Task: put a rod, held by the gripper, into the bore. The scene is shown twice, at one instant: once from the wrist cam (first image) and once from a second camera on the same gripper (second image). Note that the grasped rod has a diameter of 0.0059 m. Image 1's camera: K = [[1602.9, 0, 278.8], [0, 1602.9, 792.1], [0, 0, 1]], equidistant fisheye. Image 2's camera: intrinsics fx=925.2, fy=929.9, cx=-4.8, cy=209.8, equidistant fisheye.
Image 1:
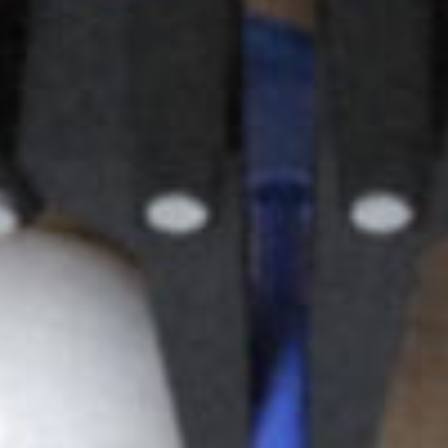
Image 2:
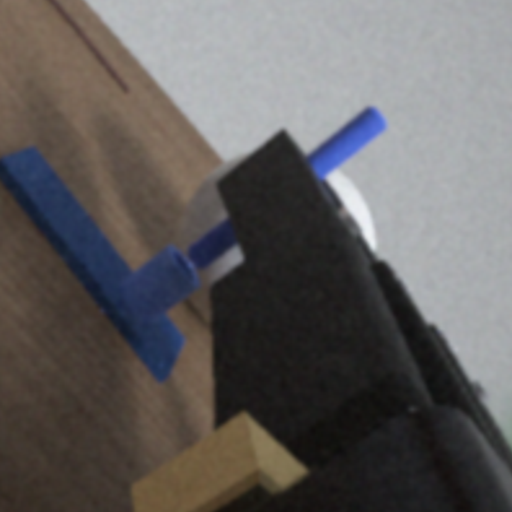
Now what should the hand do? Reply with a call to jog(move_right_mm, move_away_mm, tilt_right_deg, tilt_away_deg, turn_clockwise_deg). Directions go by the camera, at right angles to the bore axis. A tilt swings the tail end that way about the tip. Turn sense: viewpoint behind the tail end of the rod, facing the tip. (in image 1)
jog(0.2, 0.0, 0, 0, 0)
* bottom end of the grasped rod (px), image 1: (279, 211)
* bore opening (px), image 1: (281, 197)
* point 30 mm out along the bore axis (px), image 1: (281, 419)
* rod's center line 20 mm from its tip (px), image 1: (279, 356)
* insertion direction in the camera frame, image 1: [0.00, -0.97, 0.23]
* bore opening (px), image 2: (184, 265)
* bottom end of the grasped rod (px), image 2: (192, 261)
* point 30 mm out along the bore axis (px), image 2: (296, 179)
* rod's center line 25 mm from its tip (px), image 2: (286, 189)
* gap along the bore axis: 2.0 mm
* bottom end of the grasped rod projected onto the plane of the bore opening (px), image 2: (185, 266)
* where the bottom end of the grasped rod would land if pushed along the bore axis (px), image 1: (279, 197)
